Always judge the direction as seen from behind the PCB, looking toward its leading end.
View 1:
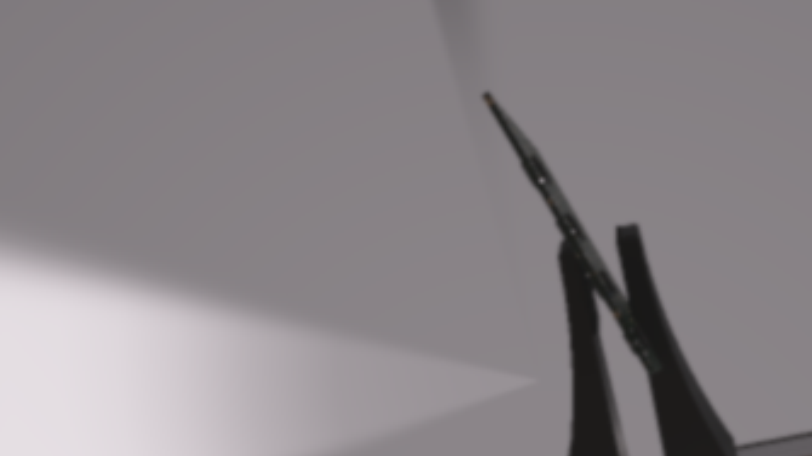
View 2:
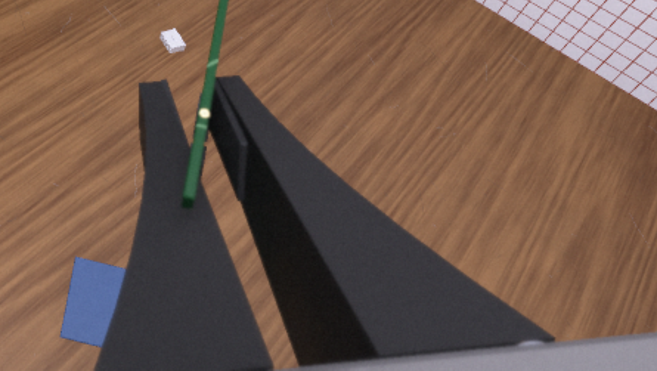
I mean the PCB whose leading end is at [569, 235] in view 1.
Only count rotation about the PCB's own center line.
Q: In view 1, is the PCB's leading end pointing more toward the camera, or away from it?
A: toward
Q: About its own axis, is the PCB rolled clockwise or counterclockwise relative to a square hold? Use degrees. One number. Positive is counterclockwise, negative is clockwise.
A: -20
